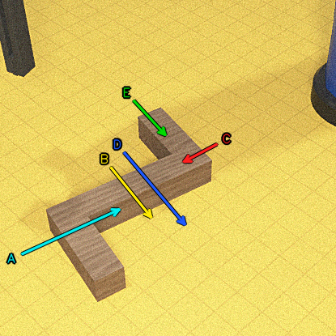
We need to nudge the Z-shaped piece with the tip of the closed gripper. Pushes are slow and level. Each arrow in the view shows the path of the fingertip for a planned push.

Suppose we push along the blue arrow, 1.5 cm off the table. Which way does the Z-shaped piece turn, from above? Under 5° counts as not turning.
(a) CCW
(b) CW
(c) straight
b
